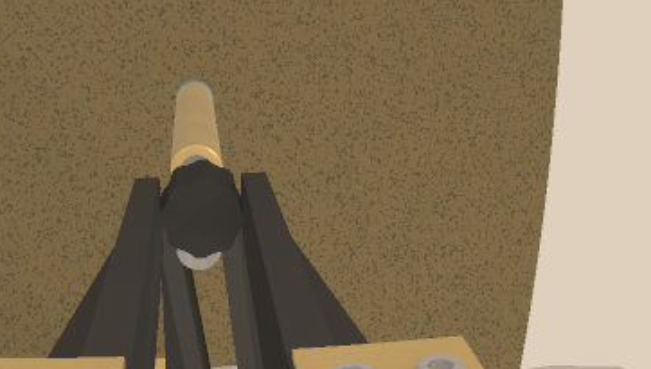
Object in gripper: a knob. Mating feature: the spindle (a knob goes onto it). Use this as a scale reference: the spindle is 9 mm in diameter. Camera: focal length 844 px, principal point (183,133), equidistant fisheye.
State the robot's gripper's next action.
Move the knob 0.8 mm left and 12.0 mm farther from the camera. Then guide it straight on.
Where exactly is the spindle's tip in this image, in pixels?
(199,249)
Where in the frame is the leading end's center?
(201,196)
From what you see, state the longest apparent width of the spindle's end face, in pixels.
44
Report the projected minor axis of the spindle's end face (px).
41
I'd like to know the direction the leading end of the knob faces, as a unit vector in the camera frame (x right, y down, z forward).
[0.01, -0.22, 0.98]
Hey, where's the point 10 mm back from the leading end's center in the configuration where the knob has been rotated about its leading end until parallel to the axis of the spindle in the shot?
(202,212)
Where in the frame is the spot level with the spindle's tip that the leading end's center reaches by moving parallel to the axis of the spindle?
(201,192)
